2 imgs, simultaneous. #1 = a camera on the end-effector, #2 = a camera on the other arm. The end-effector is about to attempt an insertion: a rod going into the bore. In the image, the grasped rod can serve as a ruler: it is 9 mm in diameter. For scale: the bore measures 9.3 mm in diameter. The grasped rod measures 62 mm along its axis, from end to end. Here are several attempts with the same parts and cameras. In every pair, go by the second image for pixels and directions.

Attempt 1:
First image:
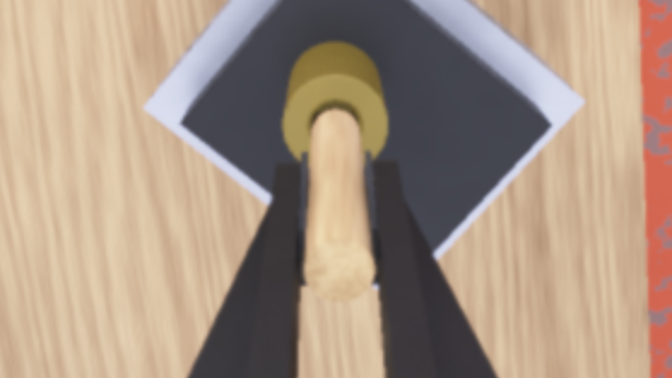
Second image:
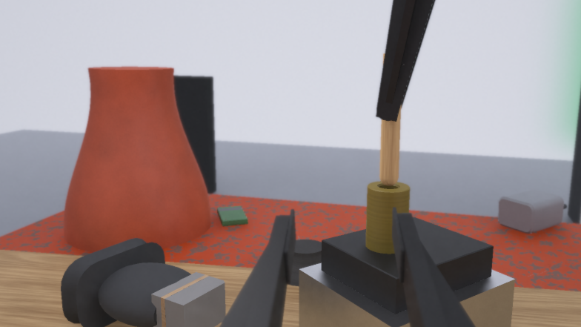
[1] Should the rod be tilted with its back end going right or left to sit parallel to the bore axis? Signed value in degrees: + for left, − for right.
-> 0

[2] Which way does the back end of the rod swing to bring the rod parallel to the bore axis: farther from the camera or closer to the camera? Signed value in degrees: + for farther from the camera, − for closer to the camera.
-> 0

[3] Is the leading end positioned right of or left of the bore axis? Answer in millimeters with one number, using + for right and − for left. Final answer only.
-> +0.1
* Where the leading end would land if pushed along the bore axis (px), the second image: (388,186)
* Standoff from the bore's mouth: 0.2 mm

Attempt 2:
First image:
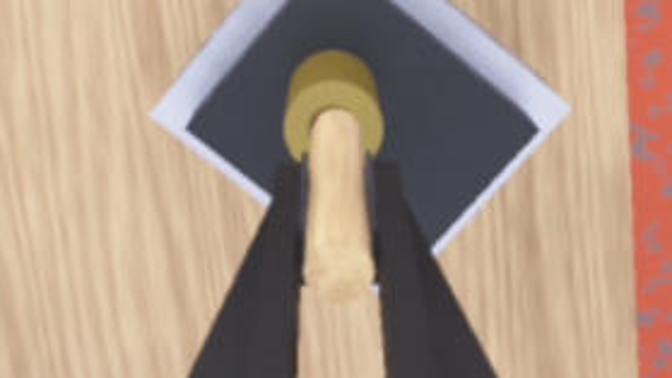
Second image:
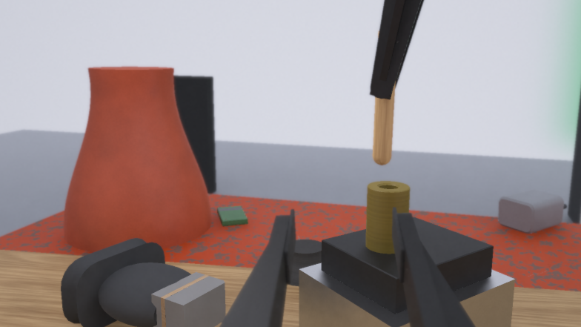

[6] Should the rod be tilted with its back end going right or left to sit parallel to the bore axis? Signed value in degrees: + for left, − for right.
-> +1

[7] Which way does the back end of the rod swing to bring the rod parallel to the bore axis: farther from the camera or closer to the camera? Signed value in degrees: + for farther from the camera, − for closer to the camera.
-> 0

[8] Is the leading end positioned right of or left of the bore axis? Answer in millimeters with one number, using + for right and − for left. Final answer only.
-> -3.7
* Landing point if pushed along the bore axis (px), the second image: (380,185)
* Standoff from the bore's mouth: 10.0 mm

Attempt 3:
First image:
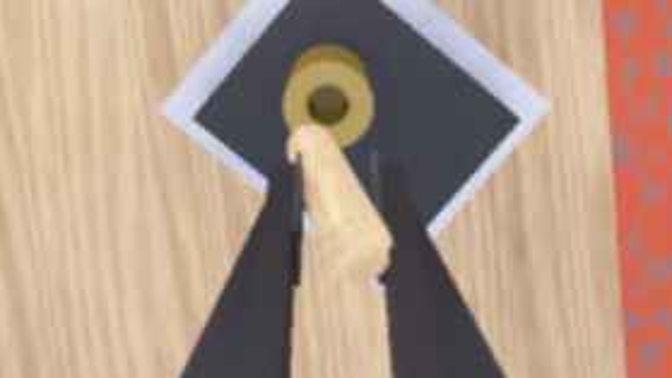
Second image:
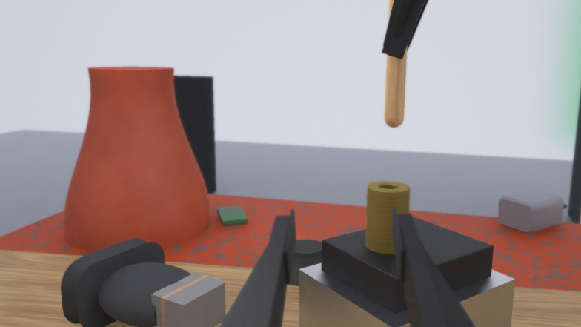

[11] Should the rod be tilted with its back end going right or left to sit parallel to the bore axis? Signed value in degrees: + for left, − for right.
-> 0

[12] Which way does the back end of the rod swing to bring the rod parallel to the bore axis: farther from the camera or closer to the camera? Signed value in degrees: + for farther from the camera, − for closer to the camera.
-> -7

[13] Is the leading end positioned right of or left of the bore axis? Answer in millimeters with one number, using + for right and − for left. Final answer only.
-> +1.3
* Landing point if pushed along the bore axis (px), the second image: (391,188)
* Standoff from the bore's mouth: 28.8 mm

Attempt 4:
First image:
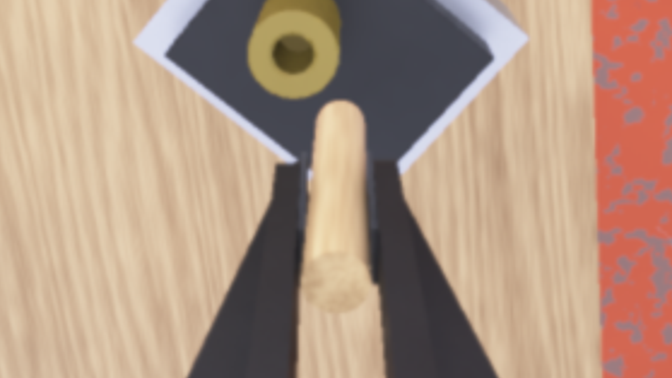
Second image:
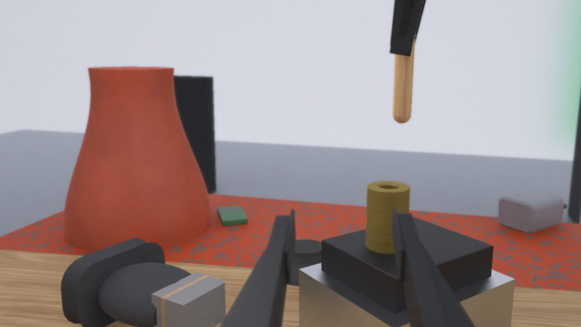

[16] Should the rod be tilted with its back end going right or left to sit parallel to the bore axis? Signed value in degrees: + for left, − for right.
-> 0

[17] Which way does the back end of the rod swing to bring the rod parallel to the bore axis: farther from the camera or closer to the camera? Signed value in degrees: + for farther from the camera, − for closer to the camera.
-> 0

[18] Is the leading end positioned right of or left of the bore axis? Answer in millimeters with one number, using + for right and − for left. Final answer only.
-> +5.0
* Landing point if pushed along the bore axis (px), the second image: (399,181)
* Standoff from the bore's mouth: 28.9 mm

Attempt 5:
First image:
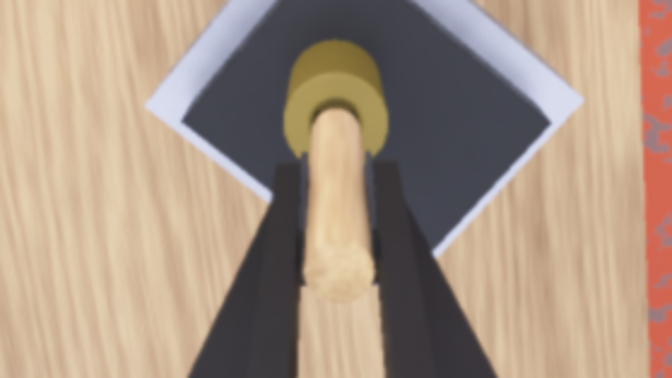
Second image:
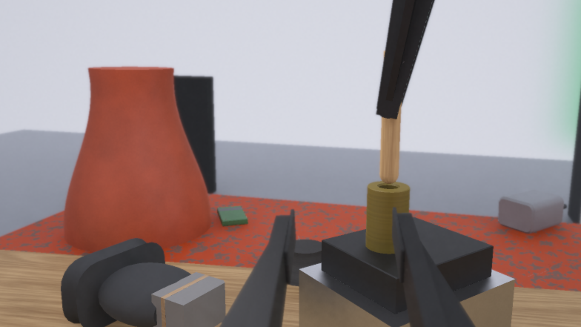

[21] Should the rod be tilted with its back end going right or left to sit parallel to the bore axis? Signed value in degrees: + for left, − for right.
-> 0

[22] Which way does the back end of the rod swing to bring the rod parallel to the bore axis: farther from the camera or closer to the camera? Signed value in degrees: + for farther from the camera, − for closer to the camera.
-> 0

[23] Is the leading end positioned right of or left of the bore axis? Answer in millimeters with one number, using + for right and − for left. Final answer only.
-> 0.0
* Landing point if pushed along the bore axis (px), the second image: (388,186)
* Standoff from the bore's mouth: 1.2 mm

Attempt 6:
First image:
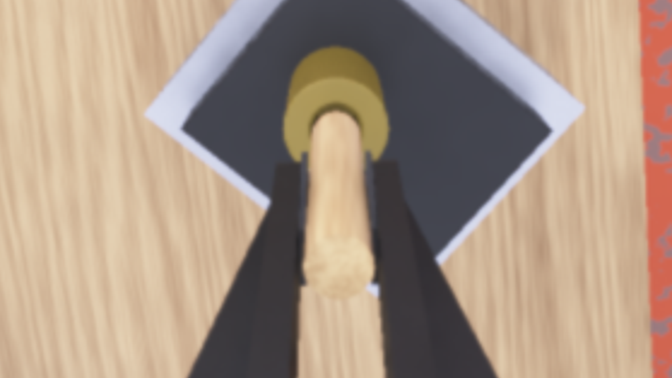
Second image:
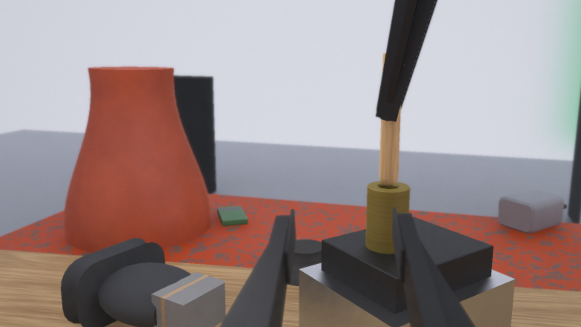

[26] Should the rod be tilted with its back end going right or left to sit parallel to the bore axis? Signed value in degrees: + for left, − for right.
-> 0

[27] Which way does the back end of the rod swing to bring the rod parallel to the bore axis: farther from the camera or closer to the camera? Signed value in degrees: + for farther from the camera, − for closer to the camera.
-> 0

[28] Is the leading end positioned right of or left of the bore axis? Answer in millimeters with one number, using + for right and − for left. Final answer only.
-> -0.1
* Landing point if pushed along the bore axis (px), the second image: (388,186)
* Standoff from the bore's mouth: 0.2 mm
